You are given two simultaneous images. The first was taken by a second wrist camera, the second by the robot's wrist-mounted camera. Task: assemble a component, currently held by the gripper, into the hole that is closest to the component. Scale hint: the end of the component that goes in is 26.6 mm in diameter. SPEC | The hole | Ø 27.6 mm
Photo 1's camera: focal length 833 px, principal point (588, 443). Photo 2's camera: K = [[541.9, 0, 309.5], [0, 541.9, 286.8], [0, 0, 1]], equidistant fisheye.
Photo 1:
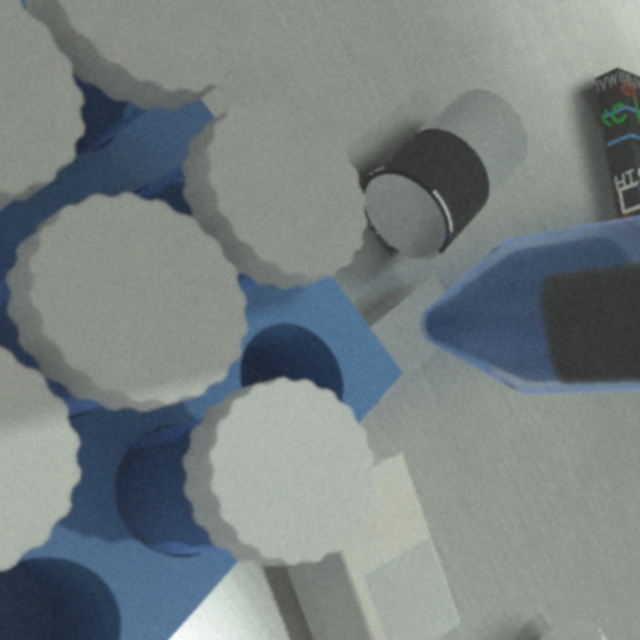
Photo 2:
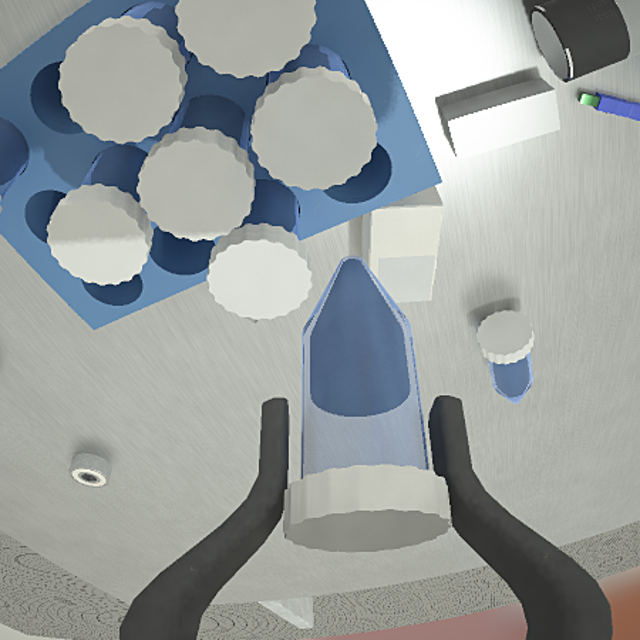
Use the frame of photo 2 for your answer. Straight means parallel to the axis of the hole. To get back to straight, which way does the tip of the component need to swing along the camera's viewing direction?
Away from the camera
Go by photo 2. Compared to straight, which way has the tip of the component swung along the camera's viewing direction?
Toward the camera
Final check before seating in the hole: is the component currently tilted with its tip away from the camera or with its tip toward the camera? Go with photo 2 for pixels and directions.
It is tilted with its tip 7.1° toward the camera.
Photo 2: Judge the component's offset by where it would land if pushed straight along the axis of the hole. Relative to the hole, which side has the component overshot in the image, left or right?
Left
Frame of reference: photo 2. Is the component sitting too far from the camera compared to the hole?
No
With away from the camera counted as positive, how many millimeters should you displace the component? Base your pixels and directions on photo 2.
4.0 mm
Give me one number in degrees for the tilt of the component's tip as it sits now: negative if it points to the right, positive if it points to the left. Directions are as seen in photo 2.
-3.9°
